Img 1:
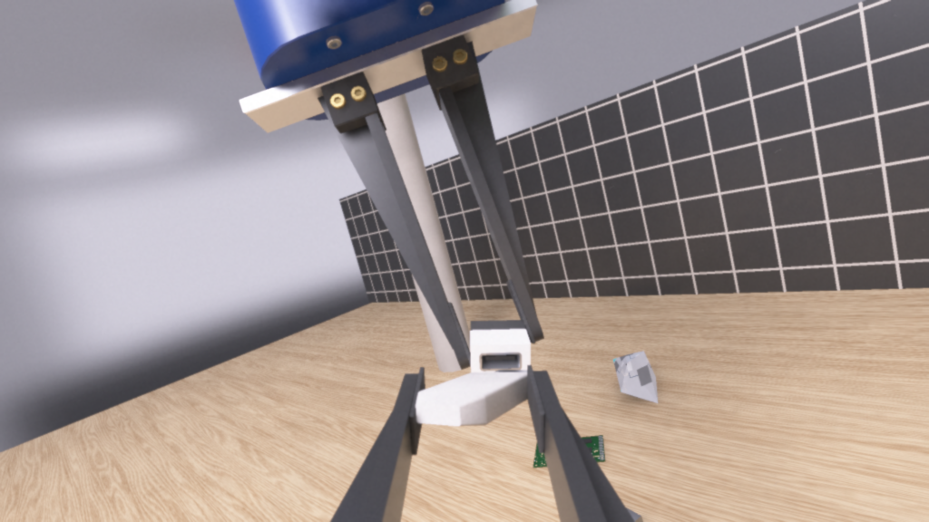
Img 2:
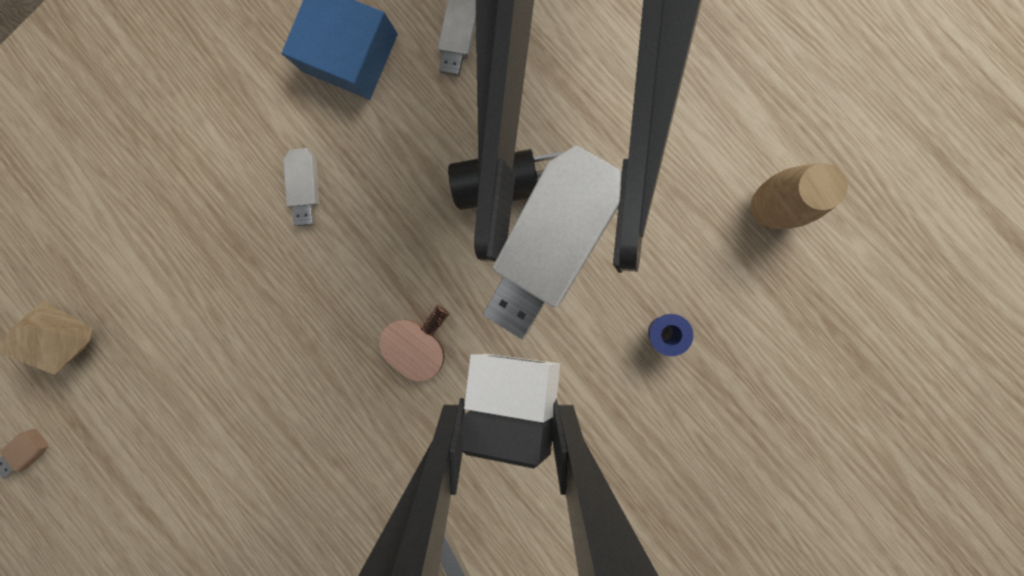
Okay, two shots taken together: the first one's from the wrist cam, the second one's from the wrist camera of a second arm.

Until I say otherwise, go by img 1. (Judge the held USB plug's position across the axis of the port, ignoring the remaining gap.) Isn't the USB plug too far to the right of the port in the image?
Yes
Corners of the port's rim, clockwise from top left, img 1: (481, 355), (519, 354), (519, 368), (481, 369)
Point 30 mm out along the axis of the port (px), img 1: (507, 410)
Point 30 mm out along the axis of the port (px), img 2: (529, 239)
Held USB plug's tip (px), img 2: (504, 325)
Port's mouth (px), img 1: (500, 361)
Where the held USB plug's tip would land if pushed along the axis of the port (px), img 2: (500, 356)
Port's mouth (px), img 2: (516, 359)

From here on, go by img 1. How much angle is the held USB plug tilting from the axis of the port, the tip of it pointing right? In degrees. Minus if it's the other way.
+25

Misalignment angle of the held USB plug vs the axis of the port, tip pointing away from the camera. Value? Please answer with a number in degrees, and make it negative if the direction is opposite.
+20

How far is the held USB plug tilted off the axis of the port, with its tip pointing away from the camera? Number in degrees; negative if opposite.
+20
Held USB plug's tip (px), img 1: (516, 376)
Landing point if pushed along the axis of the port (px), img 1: (514, 365)
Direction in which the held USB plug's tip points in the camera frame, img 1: [0.49, 0.04, 0.87]

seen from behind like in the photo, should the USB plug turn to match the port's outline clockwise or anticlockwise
clockwise

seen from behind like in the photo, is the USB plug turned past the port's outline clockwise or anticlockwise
anticlockwise

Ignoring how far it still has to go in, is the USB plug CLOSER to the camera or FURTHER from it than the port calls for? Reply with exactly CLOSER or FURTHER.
FURTHER

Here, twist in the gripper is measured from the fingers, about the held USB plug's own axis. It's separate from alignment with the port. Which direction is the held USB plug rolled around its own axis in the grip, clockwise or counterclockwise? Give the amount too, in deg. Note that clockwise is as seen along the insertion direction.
3 degrees counterclockwise
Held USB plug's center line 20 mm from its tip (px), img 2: (542, 258)
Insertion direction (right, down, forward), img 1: [0.02, -0.23, 0.97]
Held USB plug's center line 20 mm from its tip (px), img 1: (489, 390)

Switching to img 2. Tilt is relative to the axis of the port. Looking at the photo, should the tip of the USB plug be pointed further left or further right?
It should be pointed further right.

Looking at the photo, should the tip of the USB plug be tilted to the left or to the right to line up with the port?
To the right.
